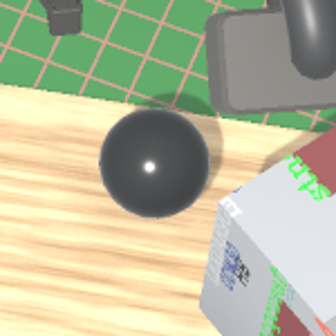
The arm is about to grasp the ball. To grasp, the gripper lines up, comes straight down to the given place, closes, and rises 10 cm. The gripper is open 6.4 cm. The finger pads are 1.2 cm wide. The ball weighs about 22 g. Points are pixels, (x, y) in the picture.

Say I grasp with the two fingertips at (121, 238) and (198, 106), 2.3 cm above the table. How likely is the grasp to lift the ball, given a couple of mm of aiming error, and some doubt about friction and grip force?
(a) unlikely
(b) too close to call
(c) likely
c
